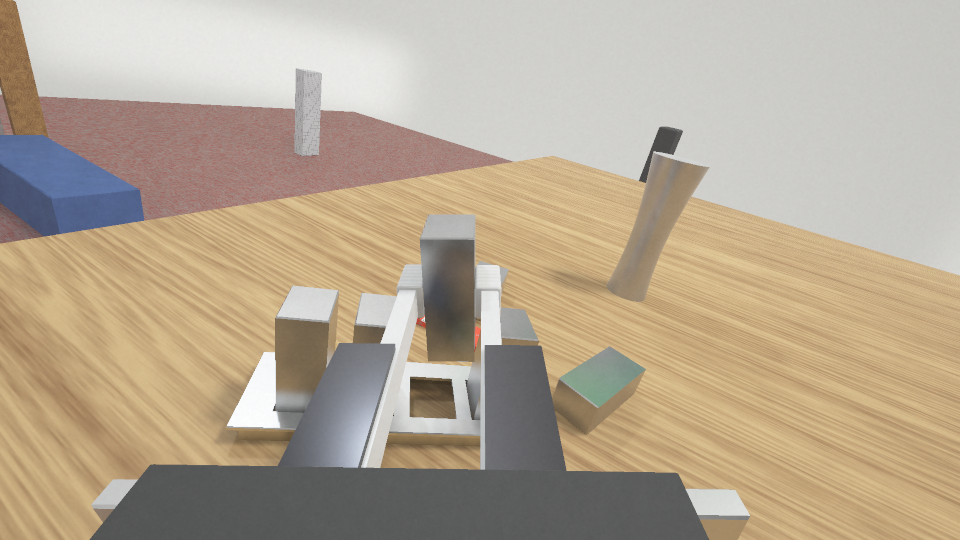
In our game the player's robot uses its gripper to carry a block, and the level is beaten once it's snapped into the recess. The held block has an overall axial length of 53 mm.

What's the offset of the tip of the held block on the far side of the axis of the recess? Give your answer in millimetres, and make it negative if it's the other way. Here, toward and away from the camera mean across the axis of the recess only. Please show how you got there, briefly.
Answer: Tip at (453, 344), recess at (432, 396)
Gap along the axis ≈ 32.2 mm
Pushed straight in, it lands at (440, 401)
Its miss has a component of 2.8 px toward the camera
Scale that way ≈ 1.6 px/mm
Offset = 2.8 / 1.6 = 1.7 mm
Answer: -1.7
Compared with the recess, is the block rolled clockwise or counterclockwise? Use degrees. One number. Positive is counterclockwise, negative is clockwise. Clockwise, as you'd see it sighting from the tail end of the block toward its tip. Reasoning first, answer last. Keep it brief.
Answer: Across its tip, its midline runs from (432, 343) to (473, 344)
Matched to the recess, that would run from (432, 345) to (473, 342)
So it's rolled about 9° clockwise
Answer: -9
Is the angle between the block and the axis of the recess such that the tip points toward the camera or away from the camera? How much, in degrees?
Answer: Away, 3 degrees
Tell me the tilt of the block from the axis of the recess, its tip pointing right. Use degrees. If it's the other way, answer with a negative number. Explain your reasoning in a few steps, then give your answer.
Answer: Tip at (453, 344)
50 mm back along its center line: (449, 233)
If it were straight, that would be at (477, 234)
The difference has a component of 27.1 px left
At about 2.75 px/mm, that's 27.1 / 2.75 = 9.9 mm
Its tail end leans asin(9.9 / 50) = 11° that way, so its tip points right
Answer: 11
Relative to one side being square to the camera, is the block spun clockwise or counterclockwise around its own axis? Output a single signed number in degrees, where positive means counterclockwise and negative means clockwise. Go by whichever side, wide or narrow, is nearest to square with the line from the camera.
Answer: -5
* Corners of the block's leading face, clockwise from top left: (435, 328), (474, 328), (473, 361), (429, 361)
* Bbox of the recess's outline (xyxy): [409, 376, 456, 419]
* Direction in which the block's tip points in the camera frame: [0.00, 0.88, 0.47]
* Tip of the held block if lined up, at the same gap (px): (444, 339)
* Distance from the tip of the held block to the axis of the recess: 4.4 mm
